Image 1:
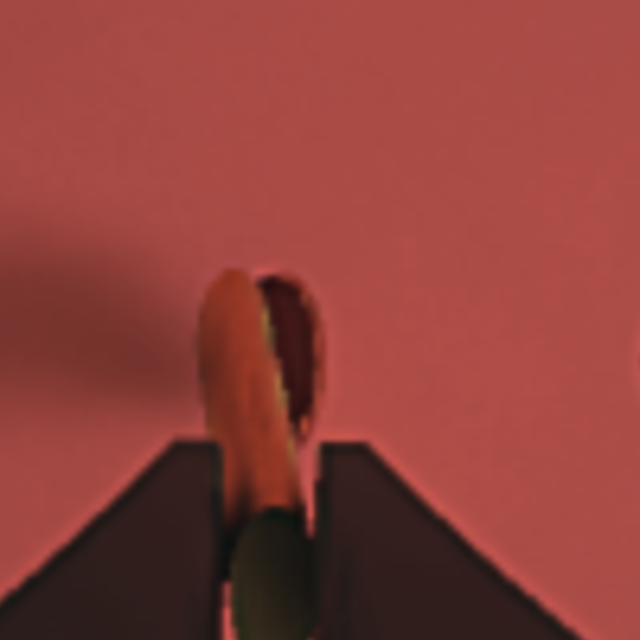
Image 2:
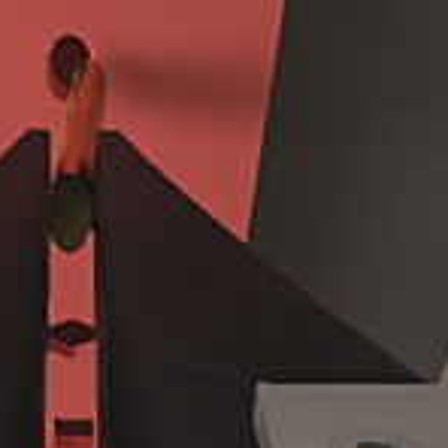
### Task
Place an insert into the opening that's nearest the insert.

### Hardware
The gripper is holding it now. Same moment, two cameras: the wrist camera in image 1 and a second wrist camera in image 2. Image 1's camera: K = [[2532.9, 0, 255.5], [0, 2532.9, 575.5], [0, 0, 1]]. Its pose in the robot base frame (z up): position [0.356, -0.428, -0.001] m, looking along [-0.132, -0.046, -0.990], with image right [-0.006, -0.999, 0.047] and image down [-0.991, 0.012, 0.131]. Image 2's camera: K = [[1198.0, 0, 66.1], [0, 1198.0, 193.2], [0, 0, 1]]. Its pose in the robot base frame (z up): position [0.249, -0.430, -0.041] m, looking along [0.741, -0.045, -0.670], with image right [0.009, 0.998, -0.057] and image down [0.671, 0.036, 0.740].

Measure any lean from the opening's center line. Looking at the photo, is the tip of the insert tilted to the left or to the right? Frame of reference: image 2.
To the right.

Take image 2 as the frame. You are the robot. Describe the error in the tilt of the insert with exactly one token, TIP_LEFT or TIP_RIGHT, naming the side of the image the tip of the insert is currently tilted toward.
TIP_RIGHT
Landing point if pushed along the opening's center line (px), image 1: (231, 341)
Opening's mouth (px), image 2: (70, 70)
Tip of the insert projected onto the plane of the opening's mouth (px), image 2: (90, 78)
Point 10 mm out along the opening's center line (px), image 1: (282, 373)

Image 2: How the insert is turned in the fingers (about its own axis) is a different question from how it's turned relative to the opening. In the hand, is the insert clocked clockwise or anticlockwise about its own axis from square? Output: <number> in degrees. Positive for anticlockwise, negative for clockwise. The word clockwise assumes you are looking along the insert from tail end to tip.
0
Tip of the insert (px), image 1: (233, 343)
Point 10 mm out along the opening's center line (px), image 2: (66, 126)

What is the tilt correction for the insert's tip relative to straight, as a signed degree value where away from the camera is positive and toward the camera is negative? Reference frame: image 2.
-20°

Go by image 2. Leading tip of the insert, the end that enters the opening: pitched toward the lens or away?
Away
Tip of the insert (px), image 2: (89, 93)
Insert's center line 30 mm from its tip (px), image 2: (70, 209)

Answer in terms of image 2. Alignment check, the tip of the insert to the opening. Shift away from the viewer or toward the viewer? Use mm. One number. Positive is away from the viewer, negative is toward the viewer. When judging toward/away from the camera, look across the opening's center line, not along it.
-1.2

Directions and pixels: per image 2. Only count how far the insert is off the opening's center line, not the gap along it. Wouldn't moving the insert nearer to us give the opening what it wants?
Yes

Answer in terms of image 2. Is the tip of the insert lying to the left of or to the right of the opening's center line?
Right

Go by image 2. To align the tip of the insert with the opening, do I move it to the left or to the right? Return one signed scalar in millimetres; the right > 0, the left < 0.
-2.5
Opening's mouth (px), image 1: (272, 364)
